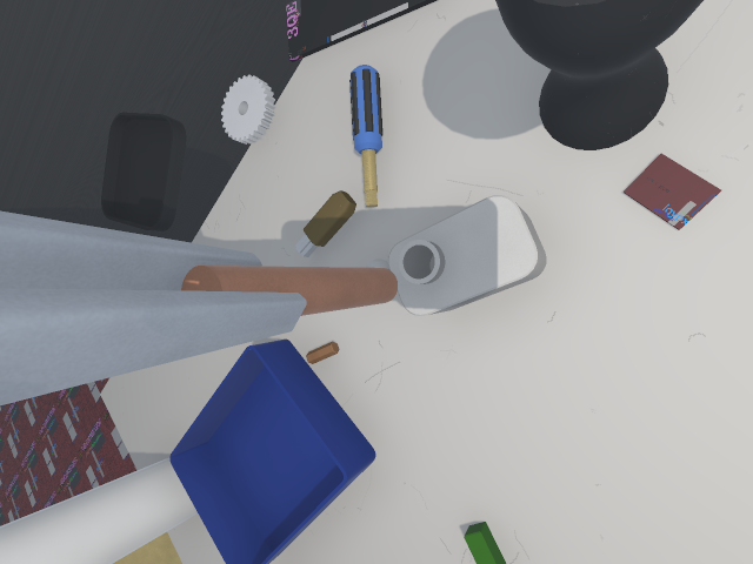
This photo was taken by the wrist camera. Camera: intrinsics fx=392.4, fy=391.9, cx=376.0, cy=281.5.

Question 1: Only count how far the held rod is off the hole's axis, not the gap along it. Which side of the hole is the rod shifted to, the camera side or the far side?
The far side, 8 mm.
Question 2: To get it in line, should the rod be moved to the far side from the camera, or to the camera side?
To the camera side, 8 mm.
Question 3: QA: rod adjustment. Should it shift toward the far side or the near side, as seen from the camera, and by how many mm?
Near side, 8 mm
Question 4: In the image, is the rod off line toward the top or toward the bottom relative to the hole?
Toward the bottom
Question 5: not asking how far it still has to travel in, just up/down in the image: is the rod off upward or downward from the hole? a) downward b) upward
a
